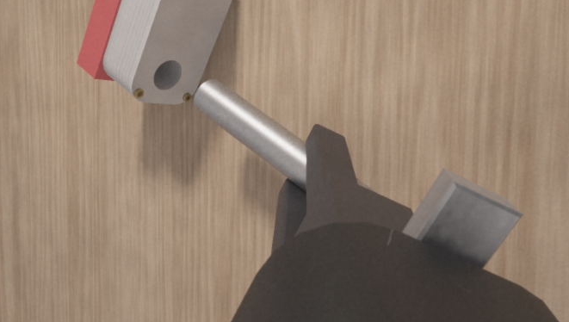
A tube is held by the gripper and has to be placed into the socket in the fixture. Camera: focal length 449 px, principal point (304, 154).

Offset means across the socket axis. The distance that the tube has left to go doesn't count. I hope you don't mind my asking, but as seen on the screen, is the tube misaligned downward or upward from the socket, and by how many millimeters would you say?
Upward, 4.3 mm

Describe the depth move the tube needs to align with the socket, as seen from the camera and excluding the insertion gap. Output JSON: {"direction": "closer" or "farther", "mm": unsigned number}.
{"direction": "farther", "mm": 7.8}

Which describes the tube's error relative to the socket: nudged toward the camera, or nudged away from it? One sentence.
It's nudged toward the camera.

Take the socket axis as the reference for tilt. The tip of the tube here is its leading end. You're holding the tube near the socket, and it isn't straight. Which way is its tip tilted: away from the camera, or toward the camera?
toward

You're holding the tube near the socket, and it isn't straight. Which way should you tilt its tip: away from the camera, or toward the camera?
away
